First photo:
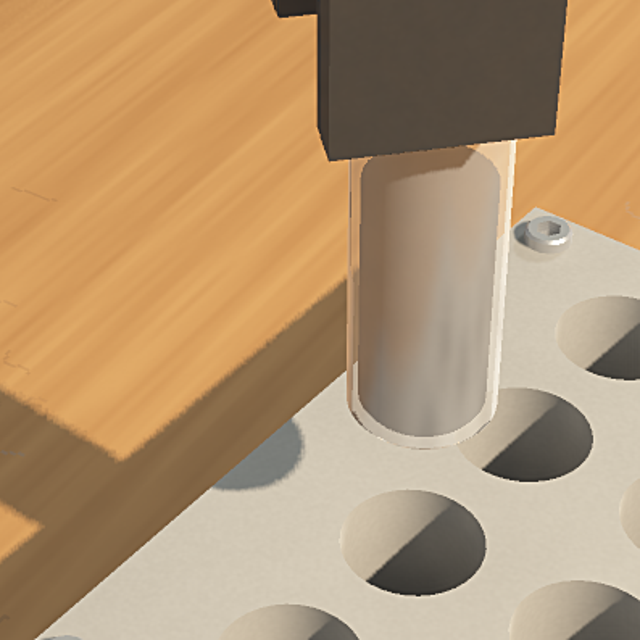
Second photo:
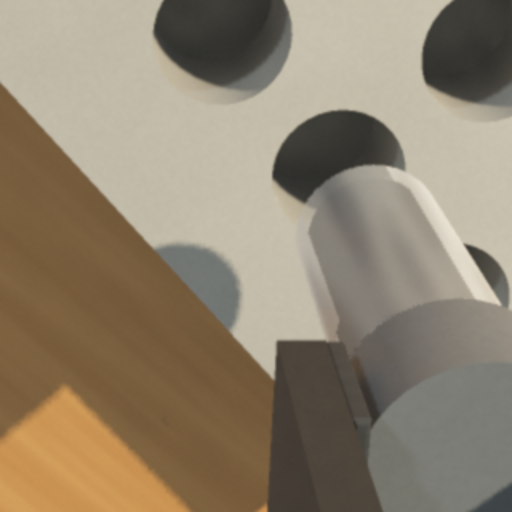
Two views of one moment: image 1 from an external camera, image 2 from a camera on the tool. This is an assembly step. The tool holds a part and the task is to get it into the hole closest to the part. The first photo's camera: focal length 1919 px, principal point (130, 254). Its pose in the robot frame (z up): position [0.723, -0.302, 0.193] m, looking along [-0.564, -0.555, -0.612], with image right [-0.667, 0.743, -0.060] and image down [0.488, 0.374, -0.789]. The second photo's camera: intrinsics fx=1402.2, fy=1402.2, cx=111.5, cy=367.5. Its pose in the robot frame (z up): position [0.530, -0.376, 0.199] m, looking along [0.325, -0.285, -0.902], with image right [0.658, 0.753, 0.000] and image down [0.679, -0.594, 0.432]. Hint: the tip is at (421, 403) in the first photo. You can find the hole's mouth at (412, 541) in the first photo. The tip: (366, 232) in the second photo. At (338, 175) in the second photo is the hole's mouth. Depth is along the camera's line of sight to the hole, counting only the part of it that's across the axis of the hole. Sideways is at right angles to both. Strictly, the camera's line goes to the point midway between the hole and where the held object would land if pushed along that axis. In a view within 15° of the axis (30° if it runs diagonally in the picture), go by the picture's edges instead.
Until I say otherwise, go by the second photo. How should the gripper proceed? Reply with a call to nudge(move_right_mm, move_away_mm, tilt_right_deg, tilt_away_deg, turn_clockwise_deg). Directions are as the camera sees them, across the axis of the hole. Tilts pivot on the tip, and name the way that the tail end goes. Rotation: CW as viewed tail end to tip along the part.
nudge(-0.1, 0.2, 0, 0, 0)
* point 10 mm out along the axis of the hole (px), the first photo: (415, 480)
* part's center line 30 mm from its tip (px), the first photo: (430, 182)
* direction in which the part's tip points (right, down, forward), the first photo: [0.06, 0.79, 0.61]
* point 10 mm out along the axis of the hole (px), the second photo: (350, 200)
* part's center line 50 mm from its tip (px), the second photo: (467, 445)
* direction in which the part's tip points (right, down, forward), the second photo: [0.00, -0.43, 0.90]
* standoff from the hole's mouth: 21.8 mm
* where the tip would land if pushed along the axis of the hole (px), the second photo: (338, 173)
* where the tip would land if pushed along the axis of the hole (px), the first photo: (415, 541)

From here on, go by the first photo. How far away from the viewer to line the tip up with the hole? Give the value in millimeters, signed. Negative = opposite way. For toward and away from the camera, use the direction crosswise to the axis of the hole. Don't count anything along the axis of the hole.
-0.1
